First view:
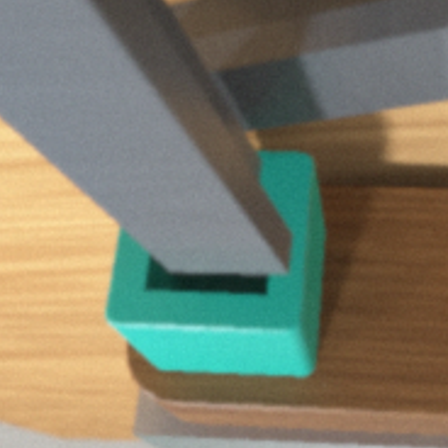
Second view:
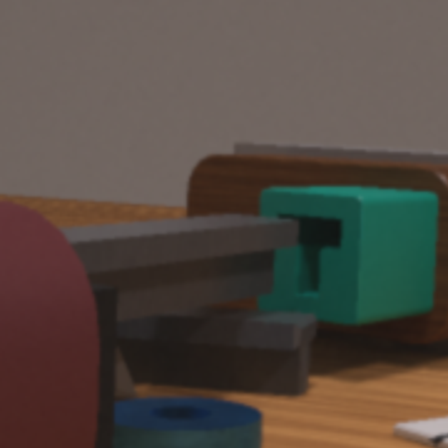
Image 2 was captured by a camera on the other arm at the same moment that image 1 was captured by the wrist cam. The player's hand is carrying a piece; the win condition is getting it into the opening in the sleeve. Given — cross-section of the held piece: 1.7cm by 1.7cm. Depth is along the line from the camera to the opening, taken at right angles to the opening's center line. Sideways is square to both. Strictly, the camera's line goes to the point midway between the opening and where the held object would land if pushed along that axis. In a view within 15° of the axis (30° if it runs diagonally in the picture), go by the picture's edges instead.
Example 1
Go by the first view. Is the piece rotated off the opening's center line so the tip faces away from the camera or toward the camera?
Toward

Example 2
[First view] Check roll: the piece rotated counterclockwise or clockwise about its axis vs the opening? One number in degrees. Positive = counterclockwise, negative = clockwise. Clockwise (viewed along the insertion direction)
-1

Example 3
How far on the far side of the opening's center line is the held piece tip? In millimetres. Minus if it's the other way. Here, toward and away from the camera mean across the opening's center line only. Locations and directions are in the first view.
-2.9

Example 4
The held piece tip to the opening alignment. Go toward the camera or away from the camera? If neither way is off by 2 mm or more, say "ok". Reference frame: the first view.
Away

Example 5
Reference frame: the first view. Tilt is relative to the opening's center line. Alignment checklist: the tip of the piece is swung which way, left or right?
right

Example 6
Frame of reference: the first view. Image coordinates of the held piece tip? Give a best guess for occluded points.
x=239, y=218

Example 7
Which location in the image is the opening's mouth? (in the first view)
x=212, y=234

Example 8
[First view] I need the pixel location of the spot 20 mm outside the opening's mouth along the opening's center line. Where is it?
x=187, y=183

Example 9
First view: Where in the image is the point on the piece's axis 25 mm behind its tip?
x=182, y=143

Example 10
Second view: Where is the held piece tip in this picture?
x=266, y=254

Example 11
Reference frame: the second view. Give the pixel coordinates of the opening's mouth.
x=307, y=256

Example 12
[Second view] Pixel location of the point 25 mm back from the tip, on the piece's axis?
x=206, y=262

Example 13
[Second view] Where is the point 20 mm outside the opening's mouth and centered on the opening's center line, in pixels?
x=253, y=261

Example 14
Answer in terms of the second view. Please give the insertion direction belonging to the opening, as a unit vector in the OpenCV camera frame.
[0.57, -0.11, 0.81]

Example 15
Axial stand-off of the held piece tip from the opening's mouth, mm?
8.6 mm

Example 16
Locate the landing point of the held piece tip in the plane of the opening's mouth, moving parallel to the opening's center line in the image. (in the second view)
x=289, y=252

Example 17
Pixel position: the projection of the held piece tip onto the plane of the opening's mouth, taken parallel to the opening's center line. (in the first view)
x=247, y=238
